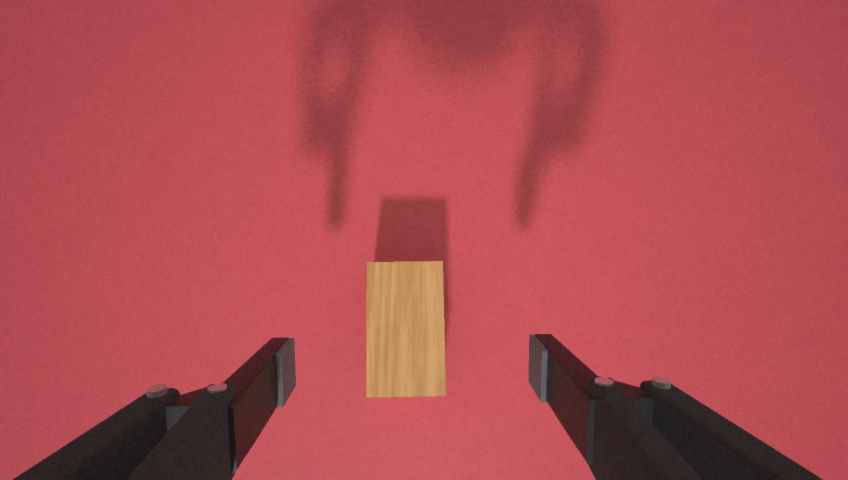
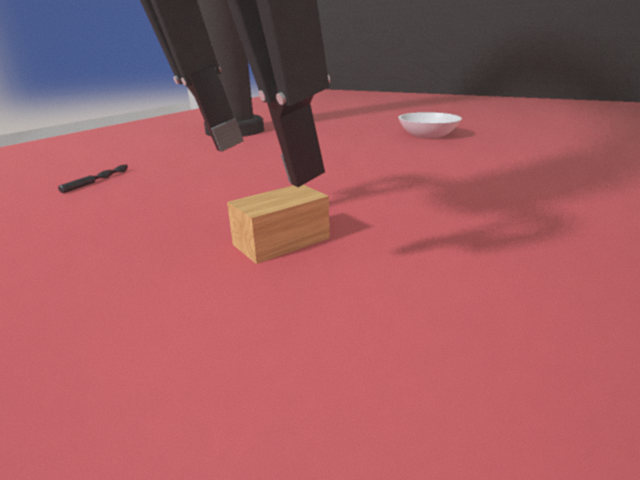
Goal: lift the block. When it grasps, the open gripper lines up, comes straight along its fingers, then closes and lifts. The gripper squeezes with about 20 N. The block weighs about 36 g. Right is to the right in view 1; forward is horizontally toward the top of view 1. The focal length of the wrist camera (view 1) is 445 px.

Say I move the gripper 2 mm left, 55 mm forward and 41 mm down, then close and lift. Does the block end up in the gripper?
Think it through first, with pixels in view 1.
Open fingertips: [318, 230] and [497, 229]
Their height above the table: 19 mm
Way in: clear.
Between the pads: nothing. They close 3 mm to the side of it.
Answer: No.

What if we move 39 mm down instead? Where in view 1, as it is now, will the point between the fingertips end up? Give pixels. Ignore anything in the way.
[412, 349]

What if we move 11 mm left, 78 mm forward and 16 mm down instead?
[386, 167]
